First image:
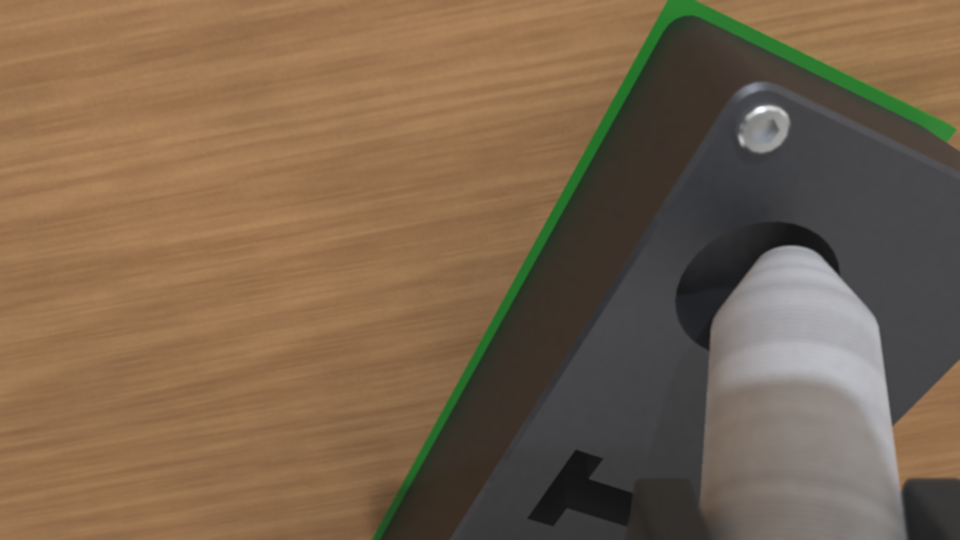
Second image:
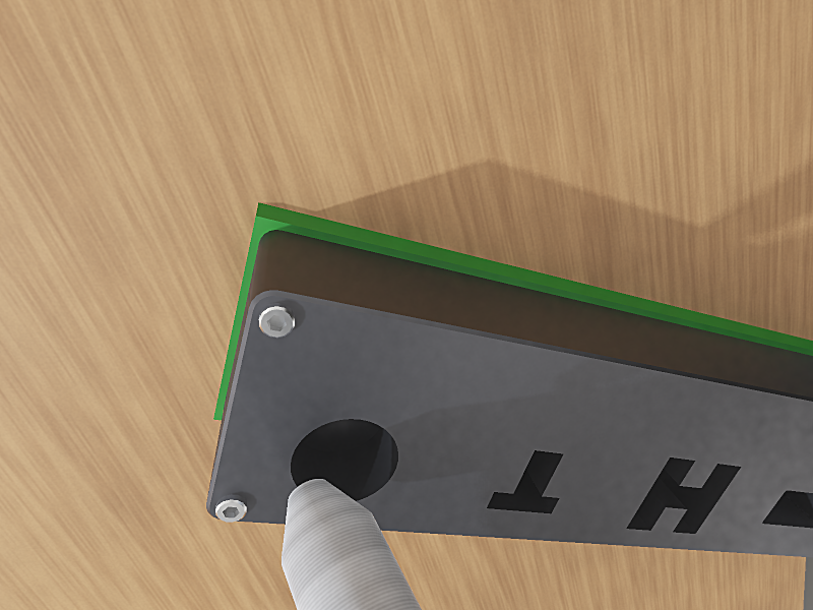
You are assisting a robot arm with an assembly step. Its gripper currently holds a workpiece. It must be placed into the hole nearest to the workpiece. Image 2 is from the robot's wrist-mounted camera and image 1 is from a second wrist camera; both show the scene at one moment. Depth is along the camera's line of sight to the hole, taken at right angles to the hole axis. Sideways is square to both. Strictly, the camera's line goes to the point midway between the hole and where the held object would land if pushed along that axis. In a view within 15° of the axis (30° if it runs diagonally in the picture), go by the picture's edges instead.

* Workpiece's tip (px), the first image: (789,269)
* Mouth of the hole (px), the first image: (756,293)
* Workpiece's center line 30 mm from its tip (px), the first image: (795,462)
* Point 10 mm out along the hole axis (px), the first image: (779,332)
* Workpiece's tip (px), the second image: (308,493)
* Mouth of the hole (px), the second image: (345,463)
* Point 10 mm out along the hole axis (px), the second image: (350,495)
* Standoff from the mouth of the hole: 0.71 cm
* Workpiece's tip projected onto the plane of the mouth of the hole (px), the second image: (307,469)
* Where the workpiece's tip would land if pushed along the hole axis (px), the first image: (771,244)
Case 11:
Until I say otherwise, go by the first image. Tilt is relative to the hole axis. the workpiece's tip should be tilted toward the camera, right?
no
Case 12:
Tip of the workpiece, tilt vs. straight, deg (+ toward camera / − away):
3.9°
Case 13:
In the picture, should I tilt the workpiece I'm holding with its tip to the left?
Yes
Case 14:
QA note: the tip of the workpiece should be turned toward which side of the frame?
Left
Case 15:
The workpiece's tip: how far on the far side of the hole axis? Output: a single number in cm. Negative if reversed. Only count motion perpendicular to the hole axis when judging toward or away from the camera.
-0.66
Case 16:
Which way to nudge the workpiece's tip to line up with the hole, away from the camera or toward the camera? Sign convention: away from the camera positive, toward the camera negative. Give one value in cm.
+0.66
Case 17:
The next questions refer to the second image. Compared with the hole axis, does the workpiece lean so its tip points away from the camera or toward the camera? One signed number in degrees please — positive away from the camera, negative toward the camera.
-13.9
